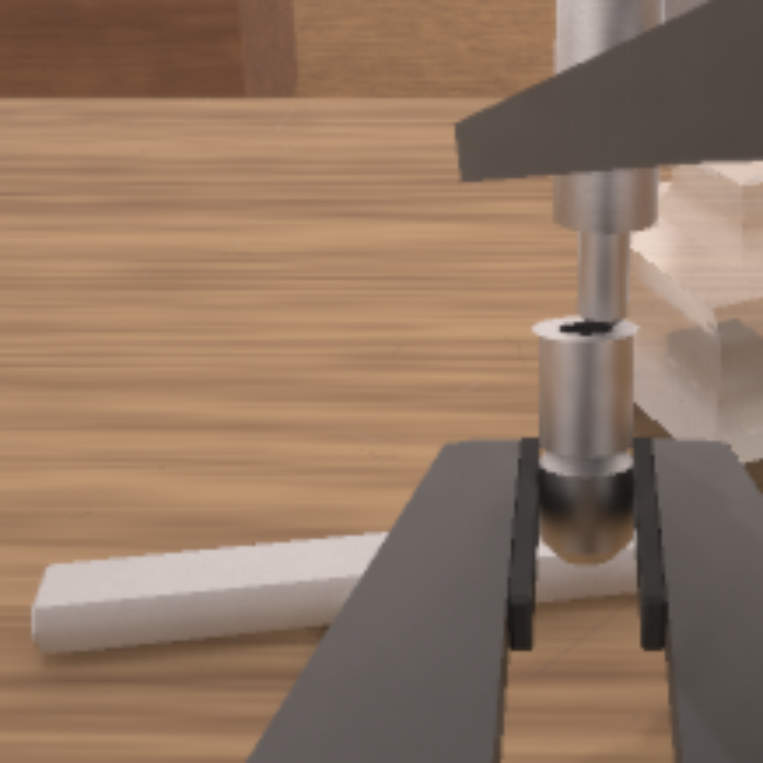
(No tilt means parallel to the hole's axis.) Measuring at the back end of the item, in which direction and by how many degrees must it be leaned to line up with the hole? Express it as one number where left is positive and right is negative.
+1.6°
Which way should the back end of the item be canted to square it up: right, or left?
It should be canted left.
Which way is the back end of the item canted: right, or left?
It's canted right.
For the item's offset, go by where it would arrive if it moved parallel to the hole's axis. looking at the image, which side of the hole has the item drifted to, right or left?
right
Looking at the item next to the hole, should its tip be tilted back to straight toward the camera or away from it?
Its tip should be tilted back toward the camera.
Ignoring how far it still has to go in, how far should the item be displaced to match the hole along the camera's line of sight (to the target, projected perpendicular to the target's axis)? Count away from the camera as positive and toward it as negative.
-2.4 mm
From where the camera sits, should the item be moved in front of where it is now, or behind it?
in front
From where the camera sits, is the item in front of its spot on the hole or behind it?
behind
